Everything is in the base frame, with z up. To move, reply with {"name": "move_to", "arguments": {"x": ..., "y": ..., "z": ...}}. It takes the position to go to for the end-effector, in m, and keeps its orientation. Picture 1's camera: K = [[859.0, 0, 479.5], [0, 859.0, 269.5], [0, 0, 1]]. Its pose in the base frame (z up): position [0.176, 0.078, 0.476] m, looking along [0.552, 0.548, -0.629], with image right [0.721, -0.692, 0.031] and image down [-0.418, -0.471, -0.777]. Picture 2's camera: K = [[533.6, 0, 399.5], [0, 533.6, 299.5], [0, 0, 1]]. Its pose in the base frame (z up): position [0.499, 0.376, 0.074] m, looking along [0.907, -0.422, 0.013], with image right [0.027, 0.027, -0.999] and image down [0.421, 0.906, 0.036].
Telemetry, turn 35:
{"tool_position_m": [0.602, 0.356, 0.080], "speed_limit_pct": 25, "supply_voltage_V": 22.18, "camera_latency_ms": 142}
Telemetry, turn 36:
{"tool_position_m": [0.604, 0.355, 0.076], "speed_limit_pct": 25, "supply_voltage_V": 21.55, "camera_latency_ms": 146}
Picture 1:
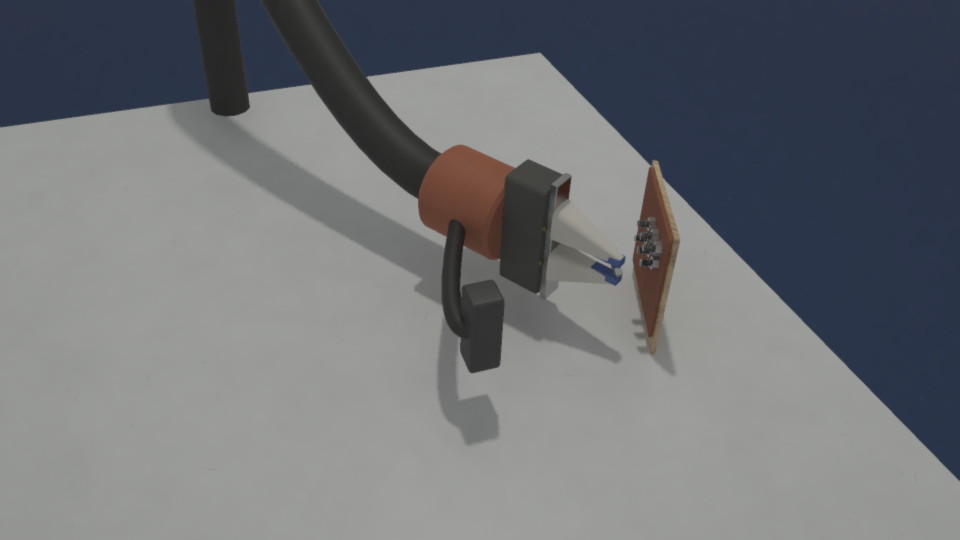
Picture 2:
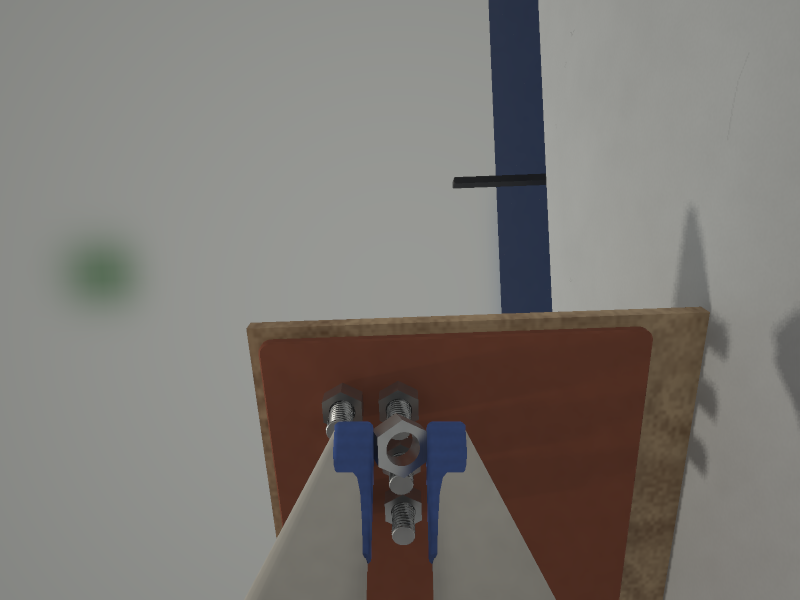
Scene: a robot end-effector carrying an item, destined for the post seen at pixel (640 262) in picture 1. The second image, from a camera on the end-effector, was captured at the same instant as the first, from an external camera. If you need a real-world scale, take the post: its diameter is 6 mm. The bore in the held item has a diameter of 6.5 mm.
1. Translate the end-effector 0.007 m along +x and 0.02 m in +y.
{"name": "move_to", "arguments": {"x": 0.611, "y": 0.375, "z": 0.076}}
